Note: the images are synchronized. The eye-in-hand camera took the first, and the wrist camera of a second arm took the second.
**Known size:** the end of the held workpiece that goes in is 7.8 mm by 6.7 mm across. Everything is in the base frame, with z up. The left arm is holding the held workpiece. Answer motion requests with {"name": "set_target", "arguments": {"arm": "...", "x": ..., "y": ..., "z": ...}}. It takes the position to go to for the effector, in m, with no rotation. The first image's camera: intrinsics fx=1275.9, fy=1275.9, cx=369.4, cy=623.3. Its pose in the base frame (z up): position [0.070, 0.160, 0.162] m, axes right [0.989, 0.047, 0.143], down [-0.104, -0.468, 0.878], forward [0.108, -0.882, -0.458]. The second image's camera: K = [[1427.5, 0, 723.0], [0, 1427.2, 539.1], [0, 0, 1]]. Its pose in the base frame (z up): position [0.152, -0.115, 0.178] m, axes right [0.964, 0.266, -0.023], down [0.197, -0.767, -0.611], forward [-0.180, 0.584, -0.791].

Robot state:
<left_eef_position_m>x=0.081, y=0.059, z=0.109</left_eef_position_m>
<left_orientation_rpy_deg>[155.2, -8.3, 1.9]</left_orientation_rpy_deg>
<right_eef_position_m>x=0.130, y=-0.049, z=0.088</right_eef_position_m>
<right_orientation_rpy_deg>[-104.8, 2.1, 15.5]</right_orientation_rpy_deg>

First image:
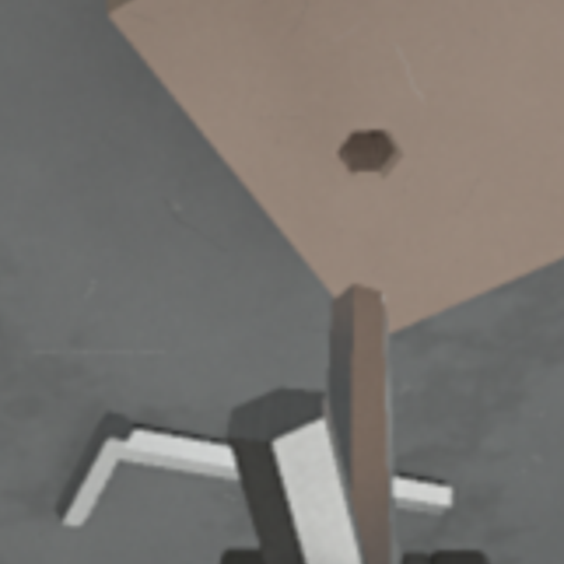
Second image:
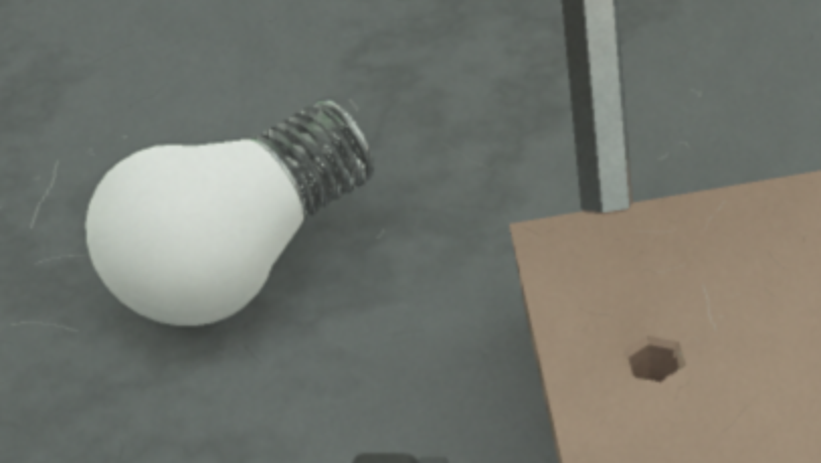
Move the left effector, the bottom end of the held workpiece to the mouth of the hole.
{"name": "set_target", "arguments": {"arm": "left", "x": 0.086, "y": 0.059, "z": 0.081}}
